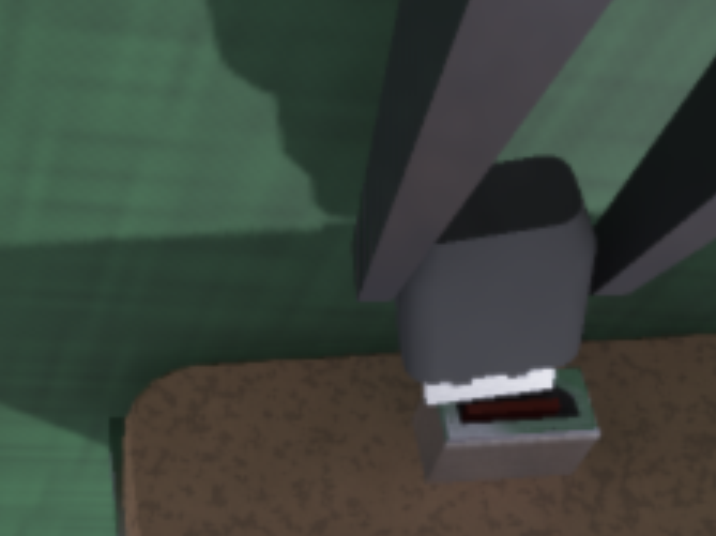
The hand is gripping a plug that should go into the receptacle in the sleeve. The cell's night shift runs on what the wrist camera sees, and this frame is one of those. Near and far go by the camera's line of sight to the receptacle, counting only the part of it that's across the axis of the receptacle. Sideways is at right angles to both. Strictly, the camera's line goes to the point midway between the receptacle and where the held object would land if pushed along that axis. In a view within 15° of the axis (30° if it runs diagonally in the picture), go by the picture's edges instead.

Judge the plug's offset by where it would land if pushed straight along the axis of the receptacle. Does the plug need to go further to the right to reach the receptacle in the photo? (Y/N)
Y

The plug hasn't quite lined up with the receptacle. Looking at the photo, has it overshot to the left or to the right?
It has overshot to the left.

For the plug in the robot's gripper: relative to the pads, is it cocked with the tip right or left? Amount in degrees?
Right, 13°

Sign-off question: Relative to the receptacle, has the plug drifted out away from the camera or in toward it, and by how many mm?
In toward the camera, 3.3 mm

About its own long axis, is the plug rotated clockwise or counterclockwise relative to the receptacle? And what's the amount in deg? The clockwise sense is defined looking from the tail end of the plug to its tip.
Clockwise, 2°

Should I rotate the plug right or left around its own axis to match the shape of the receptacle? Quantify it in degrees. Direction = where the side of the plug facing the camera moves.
Right, 2°
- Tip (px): [484, 380]
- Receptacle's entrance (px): [515, 402]
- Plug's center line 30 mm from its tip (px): [491, 222]
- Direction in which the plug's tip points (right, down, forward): [0.21, 0.51, 0.84]
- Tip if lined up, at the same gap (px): [530, 376]
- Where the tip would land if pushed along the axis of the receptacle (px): [471, 406]
